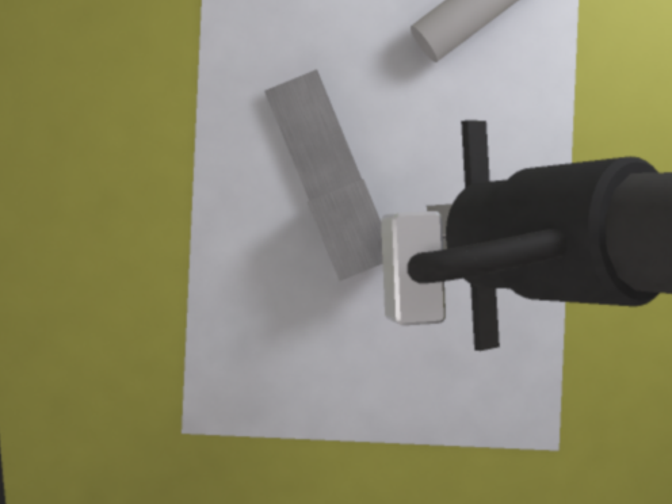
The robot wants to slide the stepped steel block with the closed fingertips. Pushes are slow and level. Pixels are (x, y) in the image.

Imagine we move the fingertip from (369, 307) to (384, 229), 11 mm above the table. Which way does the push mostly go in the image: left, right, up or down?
up

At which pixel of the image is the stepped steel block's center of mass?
(342, 207)

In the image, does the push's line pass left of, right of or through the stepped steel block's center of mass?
Right of it

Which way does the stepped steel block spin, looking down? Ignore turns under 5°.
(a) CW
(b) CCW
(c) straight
b
